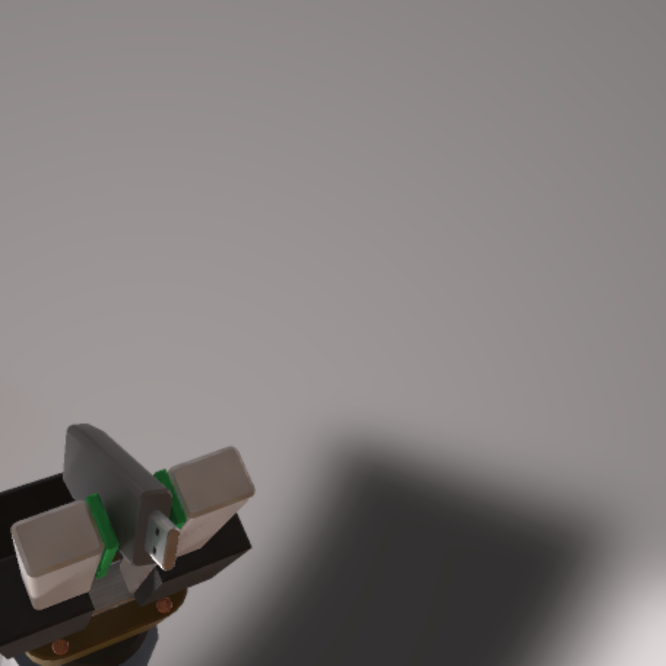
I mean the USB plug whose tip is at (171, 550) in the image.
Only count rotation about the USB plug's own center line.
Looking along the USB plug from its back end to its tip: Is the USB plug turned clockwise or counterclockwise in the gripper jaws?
Counterclockwise
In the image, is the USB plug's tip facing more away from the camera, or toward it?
Toward
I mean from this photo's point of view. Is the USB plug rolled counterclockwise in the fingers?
No
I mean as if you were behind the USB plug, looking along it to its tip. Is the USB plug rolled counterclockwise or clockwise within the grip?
Counterclockwise
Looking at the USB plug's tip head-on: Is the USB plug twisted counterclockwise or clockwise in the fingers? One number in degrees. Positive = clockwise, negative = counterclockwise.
19
